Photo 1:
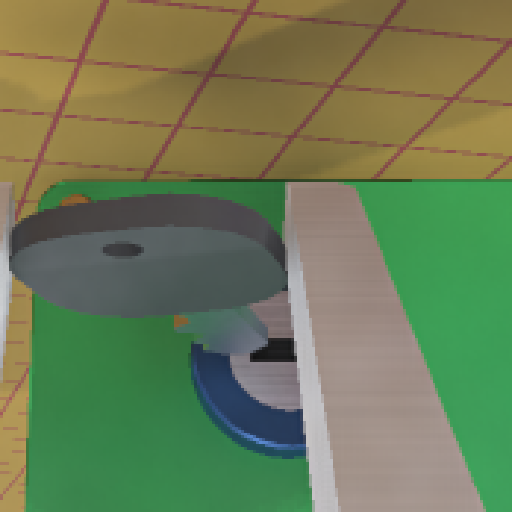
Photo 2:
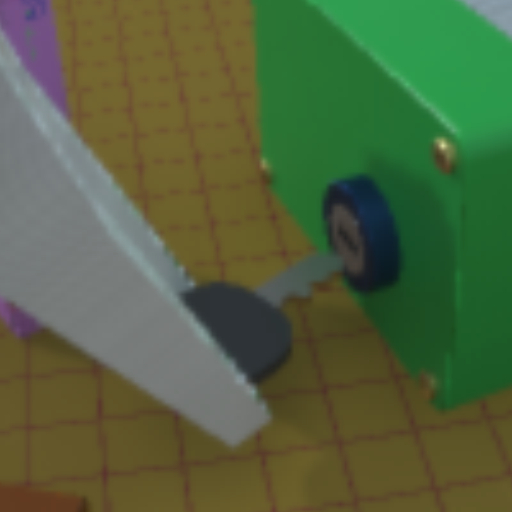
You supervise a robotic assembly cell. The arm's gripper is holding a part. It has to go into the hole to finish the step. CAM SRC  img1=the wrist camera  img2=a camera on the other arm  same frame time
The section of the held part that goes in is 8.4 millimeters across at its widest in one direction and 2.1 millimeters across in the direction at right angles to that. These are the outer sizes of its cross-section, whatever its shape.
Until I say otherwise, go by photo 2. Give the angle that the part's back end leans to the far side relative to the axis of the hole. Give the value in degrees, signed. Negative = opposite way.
-14
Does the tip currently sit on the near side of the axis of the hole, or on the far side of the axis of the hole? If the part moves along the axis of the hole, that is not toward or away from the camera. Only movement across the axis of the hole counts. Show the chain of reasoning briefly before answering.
Photo 2: tip at [338, 260], hole at [347, 239]
Photo 1: tip at [239, 345], hole at [287, 349]
Let g be the gap along the axis, d the offset away from photo 2's camera, and s the offset downward in photo 2
s ≈ 3.4 mm
In photo 2 it looks 2.7 mm out along the axis: 0.94 g + 0.35 d = 2.7
In photo 1 it looks -1.5 mm out along the axis: 0.27 g + 0.85 d + 0.45 s = -1.5
Solving: g = 4.8 mm, d = -5.1 mm
So: near side
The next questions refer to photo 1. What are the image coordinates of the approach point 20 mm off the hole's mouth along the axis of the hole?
[304, 301]
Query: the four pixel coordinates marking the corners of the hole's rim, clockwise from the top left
[249, 338], [324, 337], [326, 361], [250, 361]
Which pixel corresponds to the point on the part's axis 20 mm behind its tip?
[186, 295]
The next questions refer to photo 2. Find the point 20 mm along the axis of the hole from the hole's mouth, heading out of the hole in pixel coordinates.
[253, 266]
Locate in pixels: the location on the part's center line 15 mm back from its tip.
[281, 297]
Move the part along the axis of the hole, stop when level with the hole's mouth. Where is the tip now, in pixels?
[361, 253]
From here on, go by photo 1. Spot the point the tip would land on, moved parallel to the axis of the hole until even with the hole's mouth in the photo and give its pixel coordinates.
[237, 356]
